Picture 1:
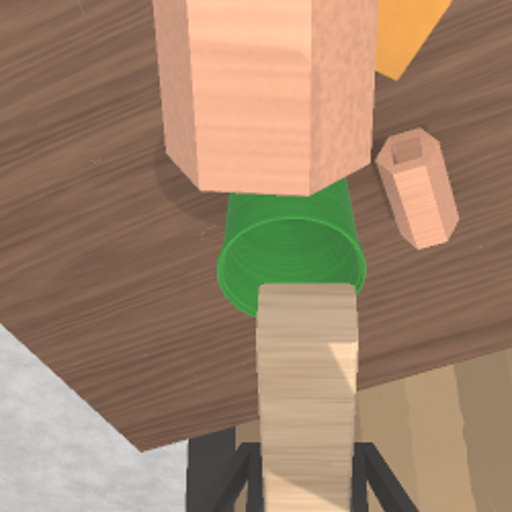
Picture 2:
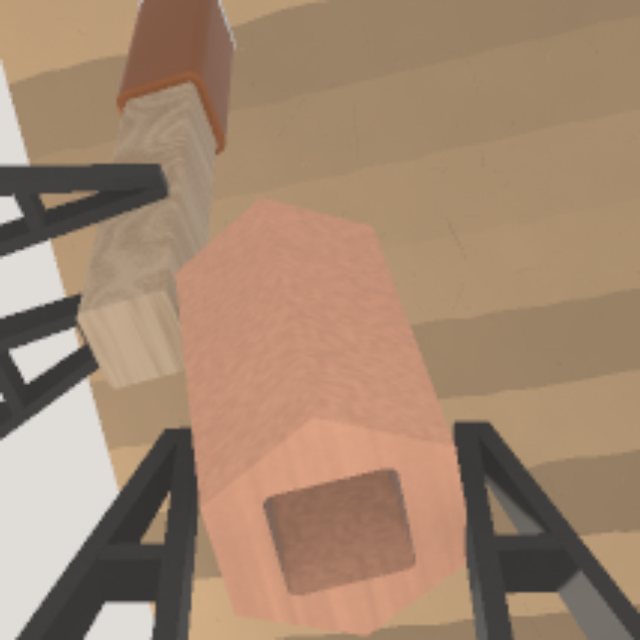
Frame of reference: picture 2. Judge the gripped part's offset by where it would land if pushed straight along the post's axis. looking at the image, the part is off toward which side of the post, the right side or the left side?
the right side

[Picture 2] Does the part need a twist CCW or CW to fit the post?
It needs a 6° twist CCW.

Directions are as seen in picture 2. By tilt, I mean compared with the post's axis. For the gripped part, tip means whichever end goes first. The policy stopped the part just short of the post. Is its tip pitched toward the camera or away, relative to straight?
Its tip is pitched away from the camera.

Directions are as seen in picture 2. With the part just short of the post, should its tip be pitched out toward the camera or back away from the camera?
Out toward the camera

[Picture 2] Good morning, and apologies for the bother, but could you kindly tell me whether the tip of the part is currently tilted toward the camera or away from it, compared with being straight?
Away

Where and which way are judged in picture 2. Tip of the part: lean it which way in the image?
Right

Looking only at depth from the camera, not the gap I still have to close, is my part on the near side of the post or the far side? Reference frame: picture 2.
It's on the near side.

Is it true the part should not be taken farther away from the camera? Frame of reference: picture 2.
No

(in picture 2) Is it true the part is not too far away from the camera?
Yes
